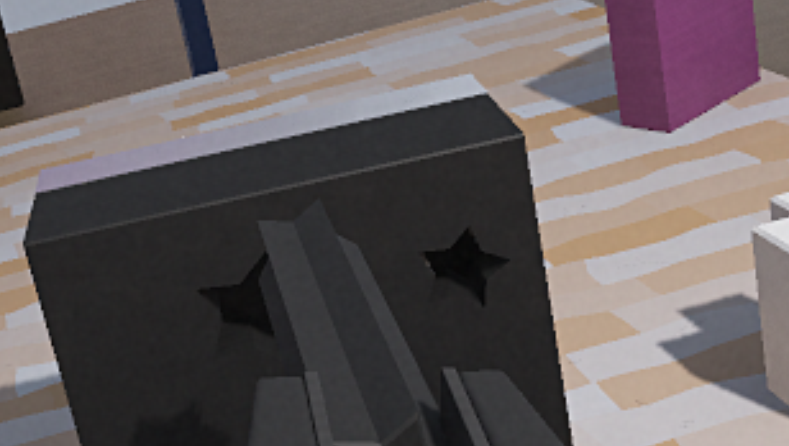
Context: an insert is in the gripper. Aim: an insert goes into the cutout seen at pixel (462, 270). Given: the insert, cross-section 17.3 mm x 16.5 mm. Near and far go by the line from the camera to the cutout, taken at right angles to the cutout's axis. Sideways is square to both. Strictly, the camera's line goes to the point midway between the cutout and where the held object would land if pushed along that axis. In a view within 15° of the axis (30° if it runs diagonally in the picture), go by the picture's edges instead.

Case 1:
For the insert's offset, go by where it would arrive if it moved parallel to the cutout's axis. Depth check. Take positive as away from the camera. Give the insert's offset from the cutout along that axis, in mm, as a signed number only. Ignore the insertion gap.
-32.6

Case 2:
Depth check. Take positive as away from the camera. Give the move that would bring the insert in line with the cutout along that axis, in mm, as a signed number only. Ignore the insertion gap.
+32.6

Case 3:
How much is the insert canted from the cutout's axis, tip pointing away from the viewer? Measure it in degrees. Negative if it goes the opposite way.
-2

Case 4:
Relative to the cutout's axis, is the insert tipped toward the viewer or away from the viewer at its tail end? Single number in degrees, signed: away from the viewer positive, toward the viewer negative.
2

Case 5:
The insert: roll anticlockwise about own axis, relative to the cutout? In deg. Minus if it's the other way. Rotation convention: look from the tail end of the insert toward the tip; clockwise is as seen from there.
-11

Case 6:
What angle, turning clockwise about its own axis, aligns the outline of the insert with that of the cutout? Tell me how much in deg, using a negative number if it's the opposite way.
-11

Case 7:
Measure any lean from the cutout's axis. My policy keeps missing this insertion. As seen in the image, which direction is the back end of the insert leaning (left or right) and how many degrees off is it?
Right, 2 degrees

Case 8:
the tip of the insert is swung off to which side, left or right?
left
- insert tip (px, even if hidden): (301, 246)
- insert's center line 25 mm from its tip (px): (329, 316)
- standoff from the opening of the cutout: 33.8 mm
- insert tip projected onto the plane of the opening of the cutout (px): (282, 176)
